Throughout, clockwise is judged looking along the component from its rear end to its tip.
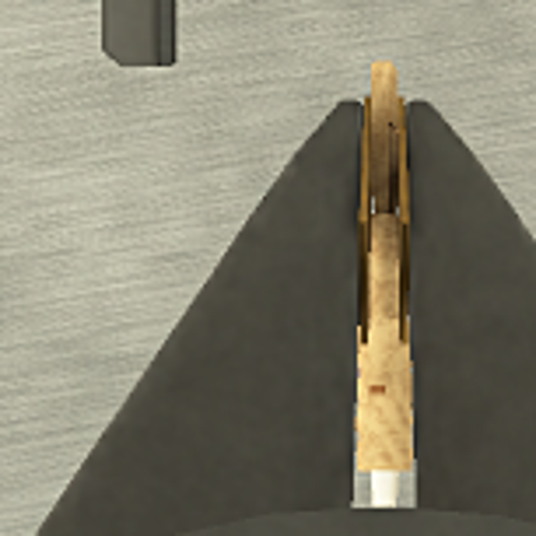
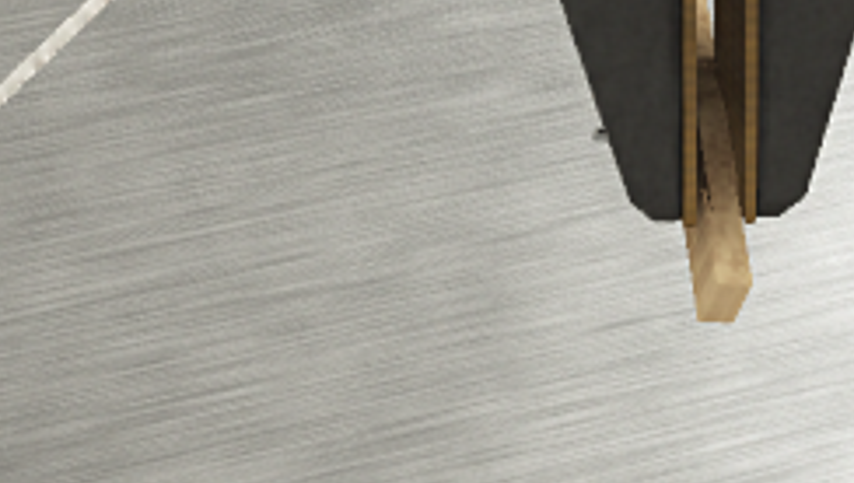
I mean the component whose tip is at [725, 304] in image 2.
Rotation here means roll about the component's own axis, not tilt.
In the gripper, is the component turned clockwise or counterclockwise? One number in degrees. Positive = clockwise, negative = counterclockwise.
-11
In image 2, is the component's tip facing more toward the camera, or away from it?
Toward
